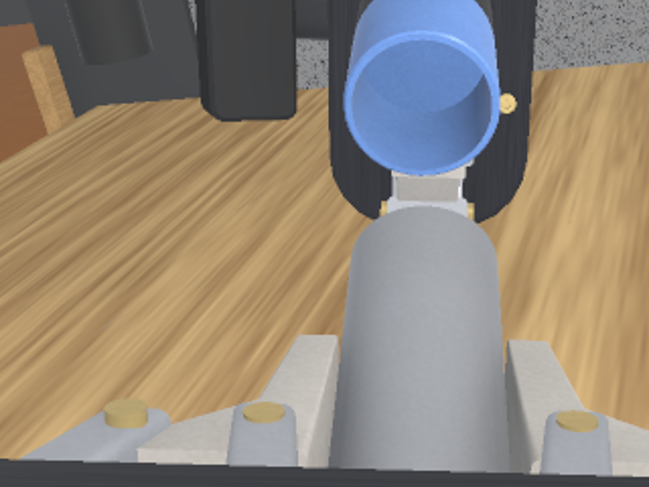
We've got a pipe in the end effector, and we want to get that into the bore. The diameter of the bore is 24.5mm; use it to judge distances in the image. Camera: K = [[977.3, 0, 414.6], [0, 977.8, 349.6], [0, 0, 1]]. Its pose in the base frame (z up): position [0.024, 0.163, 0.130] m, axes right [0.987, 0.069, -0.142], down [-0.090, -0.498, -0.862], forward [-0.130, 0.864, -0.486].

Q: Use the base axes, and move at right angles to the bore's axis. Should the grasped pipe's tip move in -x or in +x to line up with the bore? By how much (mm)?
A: +x, 1.5 mm

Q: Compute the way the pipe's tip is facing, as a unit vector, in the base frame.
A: [-0.01, 0.97, 0.25]

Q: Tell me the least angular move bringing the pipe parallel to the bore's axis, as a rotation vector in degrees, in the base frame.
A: [-4, 0, 1]

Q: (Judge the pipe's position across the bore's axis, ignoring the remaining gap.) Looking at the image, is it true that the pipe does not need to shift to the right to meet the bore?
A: Yes

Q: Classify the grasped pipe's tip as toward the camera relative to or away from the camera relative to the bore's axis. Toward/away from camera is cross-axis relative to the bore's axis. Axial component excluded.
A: Away

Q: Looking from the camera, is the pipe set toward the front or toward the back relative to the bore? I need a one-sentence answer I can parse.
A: It is set toward the back.

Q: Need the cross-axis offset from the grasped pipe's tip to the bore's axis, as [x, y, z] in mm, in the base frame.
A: [1.5, -2.7, 14.7]

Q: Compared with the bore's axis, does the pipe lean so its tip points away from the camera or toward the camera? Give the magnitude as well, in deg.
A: Toward, 4°
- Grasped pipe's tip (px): (423, 266)
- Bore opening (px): (421, 108)
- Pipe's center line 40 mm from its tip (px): (419, 455)
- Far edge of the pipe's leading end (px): (422, 320)
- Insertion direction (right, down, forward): [0.02, -0.64, 0.77]
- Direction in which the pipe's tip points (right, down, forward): [0.02, -0.70, 0.72]

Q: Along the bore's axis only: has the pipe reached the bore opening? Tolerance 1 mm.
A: No
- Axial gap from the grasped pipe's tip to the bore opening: 26.3 mm
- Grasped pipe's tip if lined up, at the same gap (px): (419, 185)
